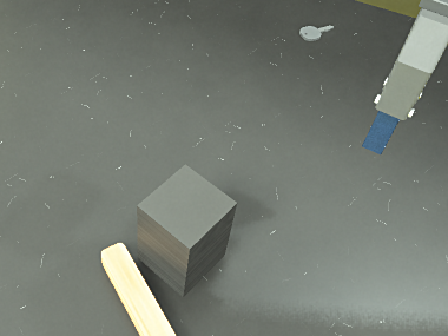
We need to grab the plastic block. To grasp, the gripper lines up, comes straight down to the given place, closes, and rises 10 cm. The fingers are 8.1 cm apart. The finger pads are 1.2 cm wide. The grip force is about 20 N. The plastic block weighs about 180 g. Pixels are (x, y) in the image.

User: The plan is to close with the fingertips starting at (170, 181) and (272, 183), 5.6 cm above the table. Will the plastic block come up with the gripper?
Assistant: No.
